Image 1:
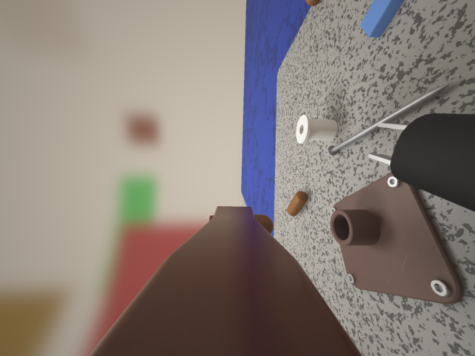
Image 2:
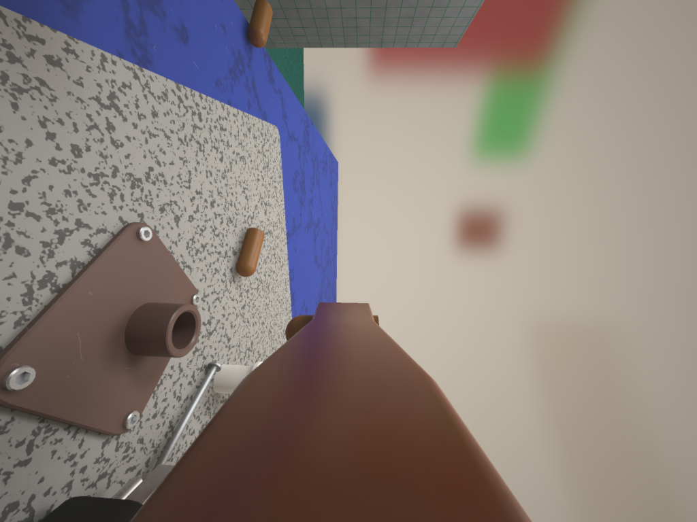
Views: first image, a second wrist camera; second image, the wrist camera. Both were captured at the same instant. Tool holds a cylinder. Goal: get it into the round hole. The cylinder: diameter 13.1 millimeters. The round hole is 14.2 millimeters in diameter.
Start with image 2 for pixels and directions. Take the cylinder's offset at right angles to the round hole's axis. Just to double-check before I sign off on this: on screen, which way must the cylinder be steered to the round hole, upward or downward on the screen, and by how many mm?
Downward, 1.2 mm
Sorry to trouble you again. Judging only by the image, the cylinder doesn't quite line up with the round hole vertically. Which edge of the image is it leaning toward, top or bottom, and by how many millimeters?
Top, 1.2 mm
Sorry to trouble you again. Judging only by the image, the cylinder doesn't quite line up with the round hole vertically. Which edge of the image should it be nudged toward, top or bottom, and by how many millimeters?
Bottom, 1.2 mm
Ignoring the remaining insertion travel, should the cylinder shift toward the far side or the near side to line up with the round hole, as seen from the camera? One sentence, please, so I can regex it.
It should shift toward the near side.
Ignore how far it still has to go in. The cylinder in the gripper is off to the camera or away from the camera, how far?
Away from the camera, 2.2 mm.
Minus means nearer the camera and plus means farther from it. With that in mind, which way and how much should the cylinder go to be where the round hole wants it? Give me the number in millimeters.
-2.2 mm
